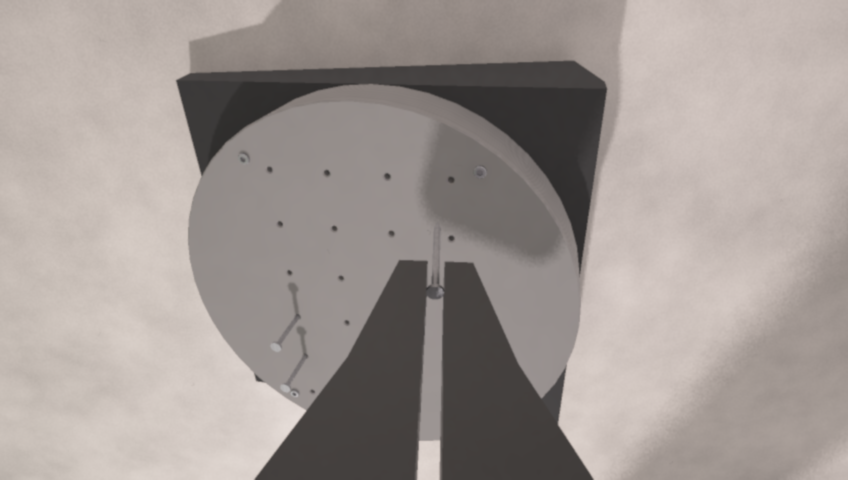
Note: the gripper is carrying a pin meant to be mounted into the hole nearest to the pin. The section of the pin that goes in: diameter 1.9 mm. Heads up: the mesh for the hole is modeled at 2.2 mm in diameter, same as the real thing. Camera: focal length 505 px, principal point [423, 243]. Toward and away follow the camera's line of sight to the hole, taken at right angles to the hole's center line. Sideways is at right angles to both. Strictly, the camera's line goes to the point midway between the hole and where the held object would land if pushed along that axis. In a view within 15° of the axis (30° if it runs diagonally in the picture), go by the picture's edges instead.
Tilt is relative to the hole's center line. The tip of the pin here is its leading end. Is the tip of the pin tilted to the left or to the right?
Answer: The tip is tilted to the left.
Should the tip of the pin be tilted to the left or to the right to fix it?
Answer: The tip should be tilted to the right.
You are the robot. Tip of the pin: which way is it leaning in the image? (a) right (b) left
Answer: b
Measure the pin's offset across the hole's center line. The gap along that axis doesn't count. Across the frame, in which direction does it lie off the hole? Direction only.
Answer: right
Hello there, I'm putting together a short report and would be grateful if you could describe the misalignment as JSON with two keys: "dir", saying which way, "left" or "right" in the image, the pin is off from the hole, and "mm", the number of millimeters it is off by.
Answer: {"dir": "right", "mm": 1.5}
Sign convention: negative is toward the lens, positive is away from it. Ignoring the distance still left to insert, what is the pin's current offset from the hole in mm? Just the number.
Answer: 1.4
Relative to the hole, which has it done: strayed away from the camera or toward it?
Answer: away
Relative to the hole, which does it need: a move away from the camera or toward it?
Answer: toward
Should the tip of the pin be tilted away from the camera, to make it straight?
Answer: Yes
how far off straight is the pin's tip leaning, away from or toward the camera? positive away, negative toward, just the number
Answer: -4°
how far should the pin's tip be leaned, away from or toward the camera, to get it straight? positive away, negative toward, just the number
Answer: +4°
